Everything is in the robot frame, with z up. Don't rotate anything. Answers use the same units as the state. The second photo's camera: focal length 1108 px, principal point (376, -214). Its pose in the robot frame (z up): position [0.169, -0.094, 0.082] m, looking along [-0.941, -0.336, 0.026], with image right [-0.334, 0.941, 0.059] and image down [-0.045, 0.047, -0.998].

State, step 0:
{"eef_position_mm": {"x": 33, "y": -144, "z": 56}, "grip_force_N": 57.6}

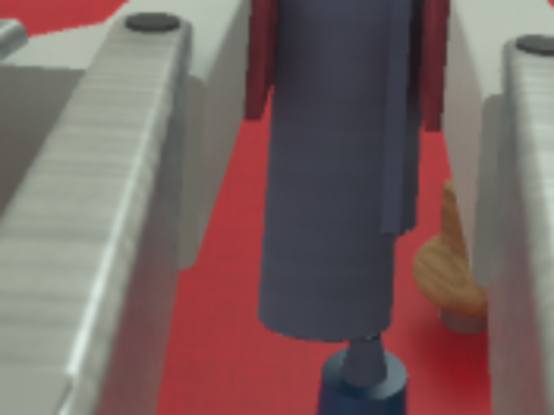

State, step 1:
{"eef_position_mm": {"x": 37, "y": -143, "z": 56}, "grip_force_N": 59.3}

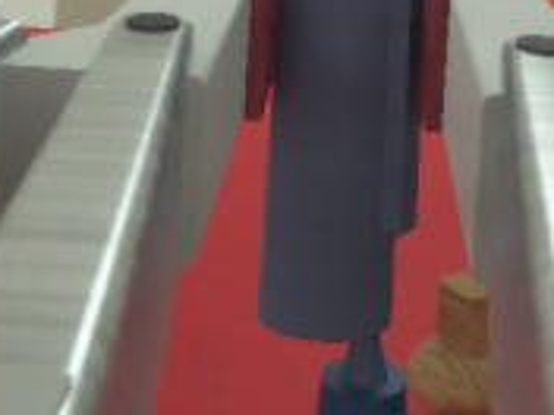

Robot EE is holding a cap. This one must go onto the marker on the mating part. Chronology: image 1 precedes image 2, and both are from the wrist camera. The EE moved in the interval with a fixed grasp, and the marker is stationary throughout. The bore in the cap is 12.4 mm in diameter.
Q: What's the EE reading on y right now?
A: -143 mm
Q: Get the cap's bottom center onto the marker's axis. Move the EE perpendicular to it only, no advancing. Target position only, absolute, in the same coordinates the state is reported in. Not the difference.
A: {"x": 34, "y": -139, "z": 56}
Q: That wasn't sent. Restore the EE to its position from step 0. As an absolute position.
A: {"x": 33, "y": -144, "z": 56}
